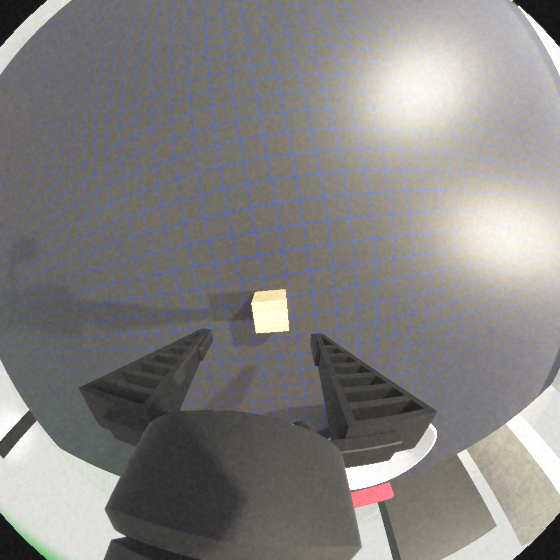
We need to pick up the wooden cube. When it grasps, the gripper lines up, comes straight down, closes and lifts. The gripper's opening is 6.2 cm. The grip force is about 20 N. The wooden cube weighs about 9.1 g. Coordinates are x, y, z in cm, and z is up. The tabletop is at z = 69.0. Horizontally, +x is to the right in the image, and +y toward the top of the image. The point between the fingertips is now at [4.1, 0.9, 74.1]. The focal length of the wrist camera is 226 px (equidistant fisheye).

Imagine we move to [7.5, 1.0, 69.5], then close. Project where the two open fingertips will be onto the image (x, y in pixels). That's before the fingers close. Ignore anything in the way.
[269, 306] and [344, 308]

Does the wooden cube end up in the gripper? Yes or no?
No

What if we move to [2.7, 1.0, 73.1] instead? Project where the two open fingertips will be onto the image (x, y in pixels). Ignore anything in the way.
[197, 325] and [287, 329]

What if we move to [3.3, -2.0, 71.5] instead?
[216, 350] and [294, 354]

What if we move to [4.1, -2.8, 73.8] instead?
[220, 376] and [306, 380]

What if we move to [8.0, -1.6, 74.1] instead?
[273, 368] and [362, 366]

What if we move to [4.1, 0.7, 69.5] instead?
[228, 309] and [304, 312]
